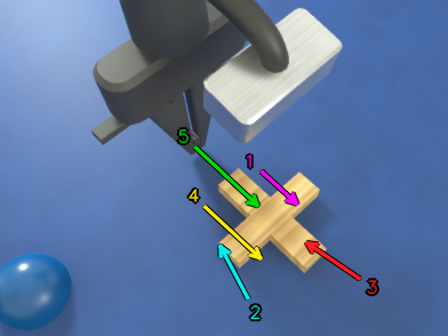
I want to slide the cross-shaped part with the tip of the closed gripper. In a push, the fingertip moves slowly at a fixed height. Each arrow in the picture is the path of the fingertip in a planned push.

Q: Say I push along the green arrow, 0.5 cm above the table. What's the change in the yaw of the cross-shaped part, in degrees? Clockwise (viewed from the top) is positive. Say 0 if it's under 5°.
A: 0
